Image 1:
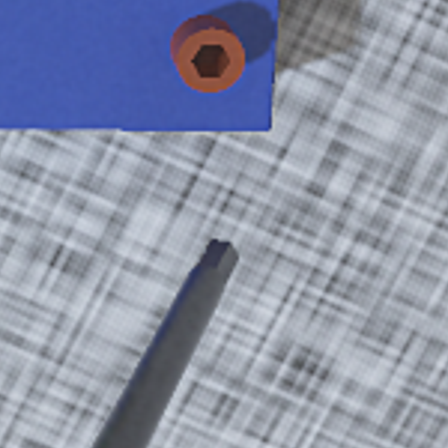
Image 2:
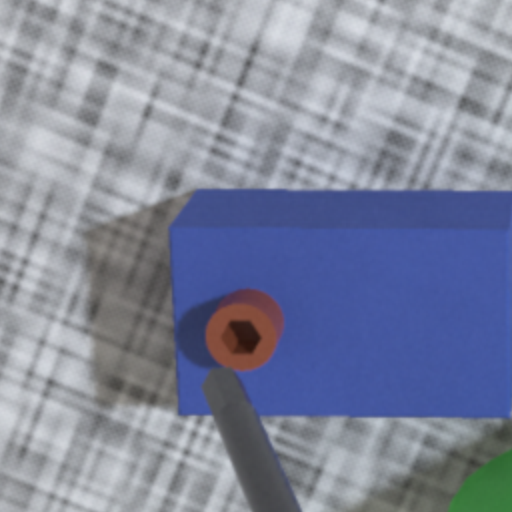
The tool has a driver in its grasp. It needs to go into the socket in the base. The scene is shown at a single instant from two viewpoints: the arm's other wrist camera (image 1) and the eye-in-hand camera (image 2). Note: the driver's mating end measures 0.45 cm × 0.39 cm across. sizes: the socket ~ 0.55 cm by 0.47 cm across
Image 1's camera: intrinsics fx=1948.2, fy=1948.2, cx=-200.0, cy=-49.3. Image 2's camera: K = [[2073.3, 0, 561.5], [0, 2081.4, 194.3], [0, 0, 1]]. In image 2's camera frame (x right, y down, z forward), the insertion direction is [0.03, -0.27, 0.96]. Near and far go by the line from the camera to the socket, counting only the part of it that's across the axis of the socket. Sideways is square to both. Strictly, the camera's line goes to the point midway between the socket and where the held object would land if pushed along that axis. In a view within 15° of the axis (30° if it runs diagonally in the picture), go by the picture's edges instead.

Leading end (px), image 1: (220, 255)
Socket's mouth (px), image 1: (211, 61)
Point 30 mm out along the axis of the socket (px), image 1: (254, 139)
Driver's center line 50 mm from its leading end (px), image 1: (128, 429)
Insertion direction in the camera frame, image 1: [0.03, -0.27, 0.96]
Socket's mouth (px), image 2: (241, 337)
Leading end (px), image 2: (221, 383)
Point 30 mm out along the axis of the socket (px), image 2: (195, 423)
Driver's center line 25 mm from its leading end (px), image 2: (264, 483)
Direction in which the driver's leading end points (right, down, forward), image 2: [-0.32, -0.31, 0.89]
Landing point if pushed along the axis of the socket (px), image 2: (282, 266)
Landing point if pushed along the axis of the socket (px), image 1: (165, 127)
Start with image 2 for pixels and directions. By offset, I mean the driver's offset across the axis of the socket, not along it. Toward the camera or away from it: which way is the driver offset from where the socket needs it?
Toward
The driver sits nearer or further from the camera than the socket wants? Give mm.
Nearer, 11.3 mm.
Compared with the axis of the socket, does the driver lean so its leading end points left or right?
Left
